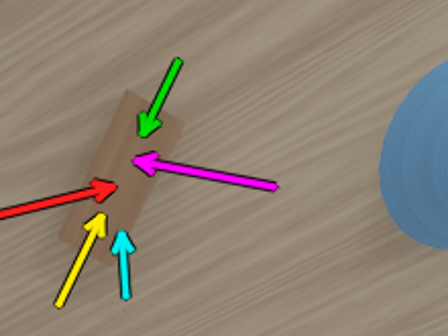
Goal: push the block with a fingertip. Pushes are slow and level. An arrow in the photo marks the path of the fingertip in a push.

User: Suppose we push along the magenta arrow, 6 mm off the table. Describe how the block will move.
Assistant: It slides, and turns counterclockwise by about 30° (seen from above).

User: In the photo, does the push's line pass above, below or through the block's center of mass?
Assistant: Above it

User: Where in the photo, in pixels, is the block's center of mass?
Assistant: (118, 183)

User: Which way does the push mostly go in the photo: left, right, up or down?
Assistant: left

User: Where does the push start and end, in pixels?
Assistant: From (274, 186) to (137, 161)
